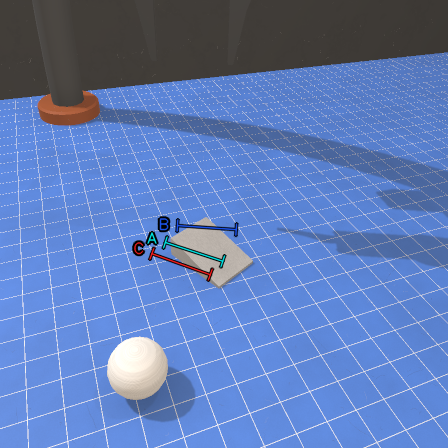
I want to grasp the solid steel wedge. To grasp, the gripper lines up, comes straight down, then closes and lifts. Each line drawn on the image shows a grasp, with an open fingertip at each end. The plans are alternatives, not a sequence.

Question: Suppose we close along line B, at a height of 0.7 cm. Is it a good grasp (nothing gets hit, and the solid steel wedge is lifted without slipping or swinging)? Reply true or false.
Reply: false

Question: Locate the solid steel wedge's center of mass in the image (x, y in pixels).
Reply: (206, 249)

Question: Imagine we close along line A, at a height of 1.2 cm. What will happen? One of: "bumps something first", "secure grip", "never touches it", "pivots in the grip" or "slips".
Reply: slips
